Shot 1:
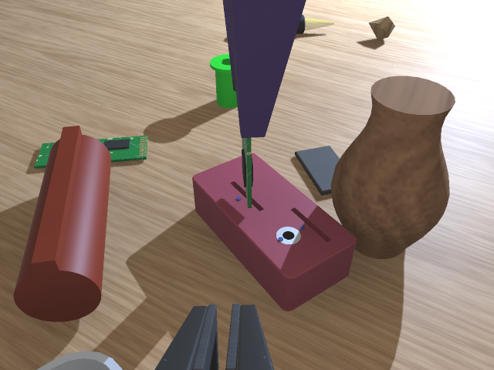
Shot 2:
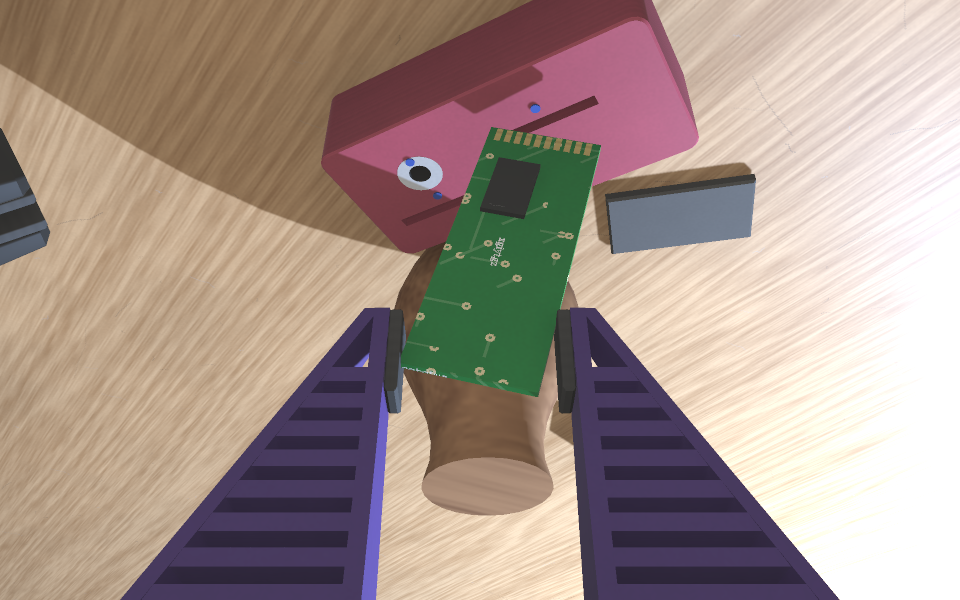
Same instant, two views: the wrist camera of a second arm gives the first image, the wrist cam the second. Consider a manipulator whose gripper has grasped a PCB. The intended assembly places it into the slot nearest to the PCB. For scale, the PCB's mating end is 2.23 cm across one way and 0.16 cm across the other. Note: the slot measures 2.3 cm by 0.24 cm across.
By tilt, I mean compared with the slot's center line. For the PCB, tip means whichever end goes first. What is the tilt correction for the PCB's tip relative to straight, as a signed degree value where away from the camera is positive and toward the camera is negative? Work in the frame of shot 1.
-15°
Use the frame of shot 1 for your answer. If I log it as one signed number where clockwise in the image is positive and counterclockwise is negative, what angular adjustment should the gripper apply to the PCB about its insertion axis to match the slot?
-29°
